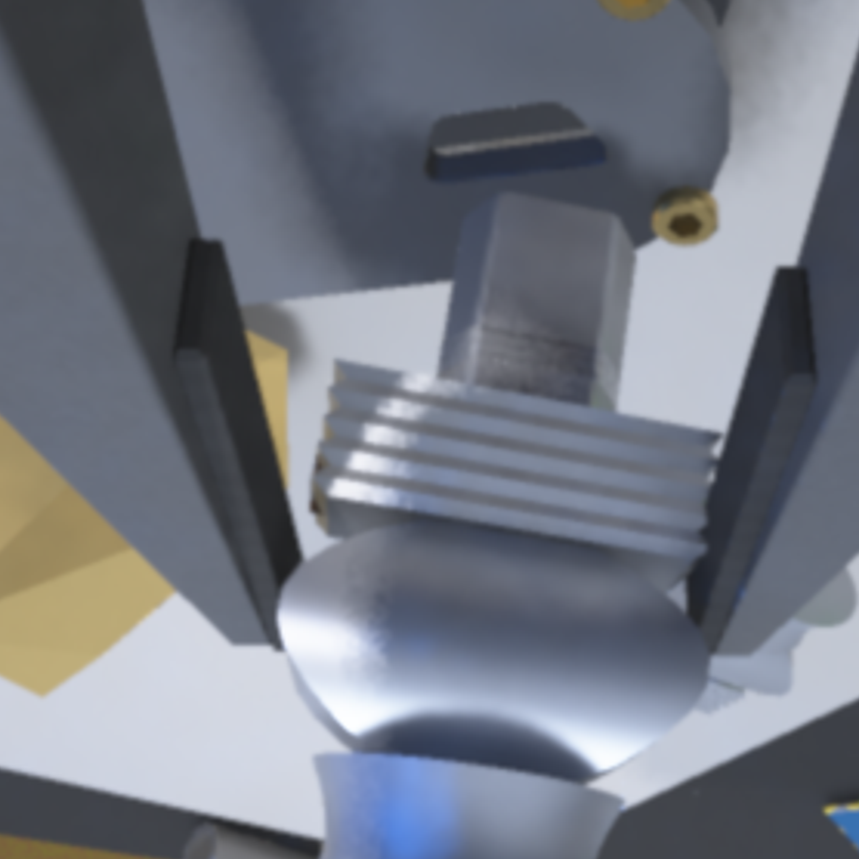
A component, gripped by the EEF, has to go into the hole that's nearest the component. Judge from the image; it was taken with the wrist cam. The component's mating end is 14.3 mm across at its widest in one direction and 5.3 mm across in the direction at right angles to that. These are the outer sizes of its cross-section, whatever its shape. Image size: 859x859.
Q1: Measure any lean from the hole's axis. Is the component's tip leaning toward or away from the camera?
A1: It's leaning toward the camera.

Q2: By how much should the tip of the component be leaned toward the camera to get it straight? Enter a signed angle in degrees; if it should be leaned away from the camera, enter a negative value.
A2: -12.9°

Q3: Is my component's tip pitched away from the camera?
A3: No.

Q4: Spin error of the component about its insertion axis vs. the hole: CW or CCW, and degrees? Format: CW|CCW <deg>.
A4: CW 23.4

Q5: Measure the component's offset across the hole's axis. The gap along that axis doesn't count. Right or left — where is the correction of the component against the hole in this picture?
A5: Left

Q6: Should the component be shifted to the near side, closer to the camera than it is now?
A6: No

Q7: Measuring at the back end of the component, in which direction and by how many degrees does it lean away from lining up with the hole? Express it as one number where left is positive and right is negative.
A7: +2.9°

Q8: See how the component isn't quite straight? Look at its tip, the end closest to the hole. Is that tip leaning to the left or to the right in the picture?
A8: Right

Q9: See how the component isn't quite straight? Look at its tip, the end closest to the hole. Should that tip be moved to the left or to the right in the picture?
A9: Left
